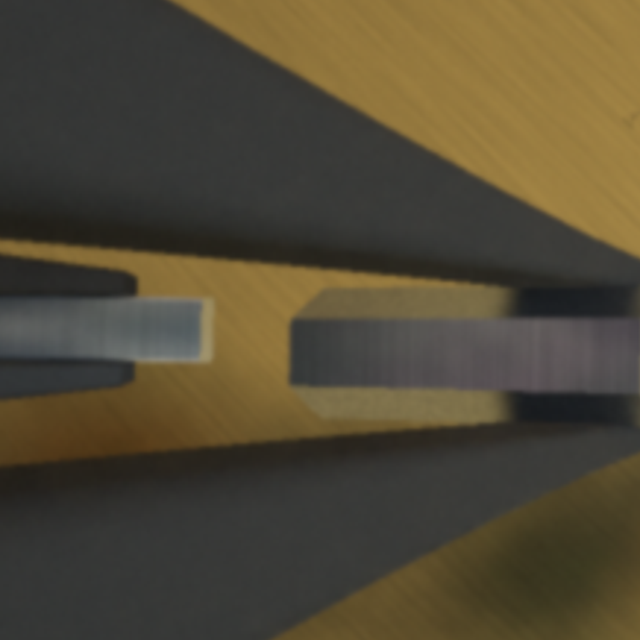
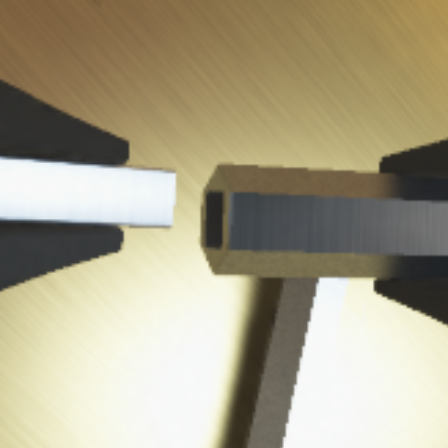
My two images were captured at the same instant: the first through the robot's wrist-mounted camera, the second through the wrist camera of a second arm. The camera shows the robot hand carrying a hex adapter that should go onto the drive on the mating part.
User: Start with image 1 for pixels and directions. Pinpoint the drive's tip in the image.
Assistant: (207, 330)

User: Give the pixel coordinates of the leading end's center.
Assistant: (319, 352)

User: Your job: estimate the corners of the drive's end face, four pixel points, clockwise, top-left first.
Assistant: (202, 297), (214, 298), (212, 361), (200, 363)

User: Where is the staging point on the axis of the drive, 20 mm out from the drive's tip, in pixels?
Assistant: (395, 334)

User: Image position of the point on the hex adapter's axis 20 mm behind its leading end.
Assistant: (483, 354)

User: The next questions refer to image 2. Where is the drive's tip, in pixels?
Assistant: (153, 198)

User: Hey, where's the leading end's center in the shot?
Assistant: (214, 219)

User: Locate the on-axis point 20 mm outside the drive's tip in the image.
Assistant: (271, 205)

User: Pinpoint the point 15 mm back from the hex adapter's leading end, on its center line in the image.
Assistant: (332, 224)

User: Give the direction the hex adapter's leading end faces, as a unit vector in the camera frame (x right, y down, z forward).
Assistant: [-0.84, -0.02, -0.54]

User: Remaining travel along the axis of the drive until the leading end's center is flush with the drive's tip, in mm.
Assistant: 11.9 mm

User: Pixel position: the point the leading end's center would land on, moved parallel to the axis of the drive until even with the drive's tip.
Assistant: (141, 216)

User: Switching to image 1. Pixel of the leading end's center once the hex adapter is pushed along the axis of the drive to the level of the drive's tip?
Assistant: (209, 350)

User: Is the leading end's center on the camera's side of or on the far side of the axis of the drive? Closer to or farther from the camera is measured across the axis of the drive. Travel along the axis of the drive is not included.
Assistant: far side

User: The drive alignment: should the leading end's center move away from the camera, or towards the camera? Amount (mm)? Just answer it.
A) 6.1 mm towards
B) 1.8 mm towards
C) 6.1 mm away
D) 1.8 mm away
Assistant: B

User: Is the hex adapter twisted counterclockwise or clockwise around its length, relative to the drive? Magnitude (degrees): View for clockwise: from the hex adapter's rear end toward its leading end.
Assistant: 1° clockwise

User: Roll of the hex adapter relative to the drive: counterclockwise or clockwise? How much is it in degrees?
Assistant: 1° clockwise

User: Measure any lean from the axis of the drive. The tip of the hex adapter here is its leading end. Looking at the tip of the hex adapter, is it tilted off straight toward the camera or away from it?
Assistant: Away

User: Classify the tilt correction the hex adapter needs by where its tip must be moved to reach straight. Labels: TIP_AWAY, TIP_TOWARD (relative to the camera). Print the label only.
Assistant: TIP_TOWARD

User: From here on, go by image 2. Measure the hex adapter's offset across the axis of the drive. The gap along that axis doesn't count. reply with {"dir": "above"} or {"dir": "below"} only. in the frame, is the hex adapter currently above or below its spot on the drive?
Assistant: {"dir": "below"}

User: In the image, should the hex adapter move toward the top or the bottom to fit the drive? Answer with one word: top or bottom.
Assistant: top

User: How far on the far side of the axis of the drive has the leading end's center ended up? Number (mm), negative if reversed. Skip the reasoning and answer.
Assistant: 1.8

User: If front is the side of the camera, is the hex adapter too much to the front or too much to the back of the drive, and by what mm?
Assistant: Too much to the back, 1.8 mm.
